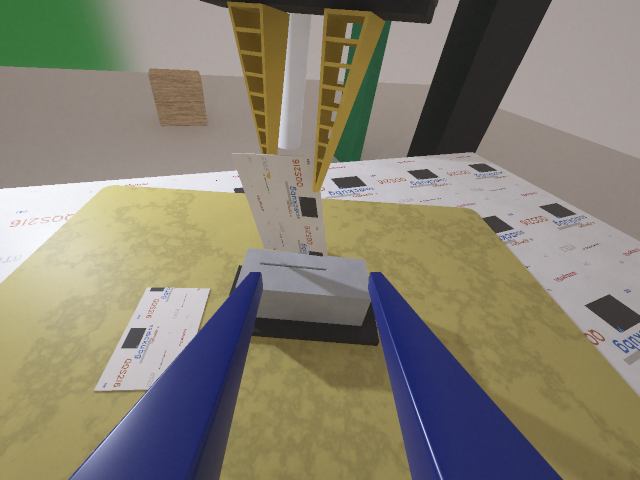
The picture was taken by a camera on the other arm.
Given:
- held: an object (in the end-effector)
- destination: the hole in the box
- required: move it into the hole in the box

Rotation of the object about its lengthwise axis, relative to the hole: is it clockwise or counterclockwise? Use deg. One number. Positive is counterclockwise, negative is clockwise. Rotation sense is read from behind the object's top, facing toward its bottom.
-14

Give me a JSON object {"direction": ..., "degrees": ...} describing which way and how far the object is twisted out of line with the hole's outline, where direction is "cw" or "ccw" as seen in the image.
{"direction": "cw", "degrees": 14}

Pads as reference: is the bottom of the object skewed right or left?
Right

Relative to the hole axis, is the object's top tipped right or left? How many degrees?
12° left

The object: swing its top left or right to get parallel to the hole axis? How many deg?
12° right

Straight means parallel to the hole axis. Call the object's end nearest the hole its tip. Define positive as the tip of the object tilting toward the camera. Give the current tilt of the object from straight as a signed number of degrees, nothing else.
-5

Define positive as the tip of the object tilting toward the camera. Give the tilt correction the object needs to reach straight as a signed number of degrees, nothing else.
5

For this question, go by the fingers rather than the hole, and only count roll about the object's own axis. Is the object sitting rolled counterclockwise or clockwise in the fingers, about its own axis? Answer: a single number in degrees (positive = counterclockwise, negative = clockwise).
11

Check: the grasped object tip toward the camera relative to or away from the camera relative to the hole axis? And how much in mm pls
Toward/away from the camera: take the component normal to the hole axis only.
4.0 mm away

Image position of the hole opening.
[293, 266]

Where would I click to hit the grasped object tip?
[295, 252]

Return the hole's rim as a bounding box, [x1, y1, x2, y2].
[262, 263, 325, 270]

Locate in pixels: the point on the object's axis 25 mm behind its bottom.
[289, 230]

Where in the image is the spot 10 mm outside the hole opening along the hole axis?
[294, 257]

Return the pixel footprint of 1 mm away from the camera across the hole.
0.9

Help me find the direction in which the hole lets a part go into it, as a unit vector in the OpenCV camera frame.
[-0.11, 0.76, 0.64]

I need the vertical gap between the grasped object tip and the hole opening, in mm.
12.1

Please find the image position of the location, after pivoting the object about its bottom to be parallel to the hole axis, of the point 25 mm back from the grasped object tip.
[297, 228]

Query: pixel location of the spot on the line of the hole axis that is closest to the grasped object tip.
[294, 255]

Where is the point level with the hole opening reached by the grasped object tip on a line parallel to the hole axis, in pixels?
[294, 263]
